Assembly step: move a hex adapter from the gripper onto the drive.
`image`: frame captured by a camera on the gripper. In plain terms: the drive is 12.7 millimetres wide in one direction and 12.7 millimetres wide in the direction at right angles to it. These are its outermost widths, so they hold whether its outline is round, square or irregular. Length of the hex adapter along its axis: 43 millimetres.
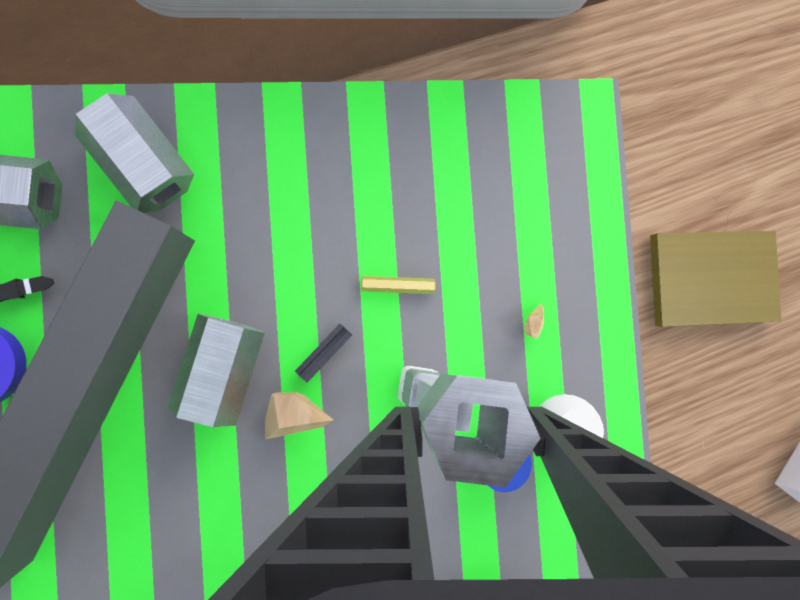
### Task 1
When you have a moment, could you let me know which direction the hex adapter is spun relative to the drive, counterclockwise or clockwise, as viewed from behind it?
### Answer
Counterclockwise

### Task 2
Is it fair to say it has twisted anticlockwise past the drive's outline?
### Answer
Yes

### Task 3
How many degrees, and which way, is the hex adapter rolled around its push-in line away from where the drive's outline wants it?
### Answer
2° counterclockwise.

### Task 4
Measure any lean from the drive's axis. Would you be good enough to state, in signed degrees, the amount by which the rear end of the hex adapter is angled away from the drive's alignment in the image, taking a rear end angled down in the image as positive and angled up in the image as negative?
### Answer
-5°

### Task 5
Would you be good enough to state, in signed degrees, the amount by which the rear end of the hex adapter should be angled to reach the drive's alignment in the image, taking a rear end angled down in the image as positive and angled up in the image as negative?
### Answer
+5°

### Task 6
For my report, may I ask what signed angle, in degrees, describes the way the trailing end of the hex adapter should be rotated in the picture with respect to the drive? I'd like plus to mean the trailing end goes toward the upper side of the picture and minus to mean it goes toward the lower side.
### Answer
-5°

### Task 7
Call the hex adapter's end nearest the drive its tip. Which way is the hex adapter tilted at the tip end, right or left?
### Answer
Right

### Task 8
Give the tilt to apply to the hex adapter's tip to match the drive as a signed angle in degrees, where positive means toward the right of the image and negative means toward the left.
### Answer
-6°
